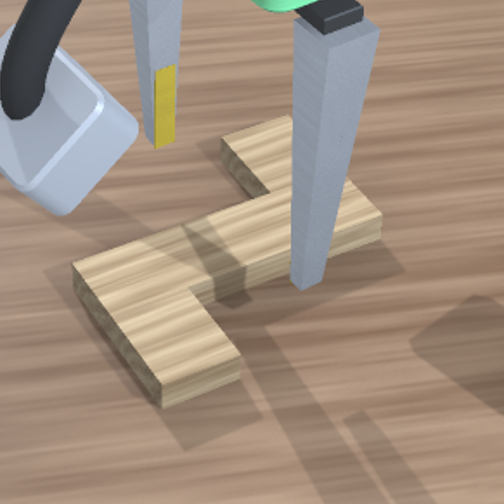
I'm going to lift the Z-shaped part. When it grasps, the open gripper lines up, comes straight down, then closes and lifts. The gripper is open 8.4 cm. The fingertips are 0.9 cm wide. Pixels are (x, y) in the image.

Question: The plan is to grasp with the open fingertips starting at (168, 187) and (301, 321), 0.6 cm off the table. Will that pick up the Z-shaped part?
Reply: Yes
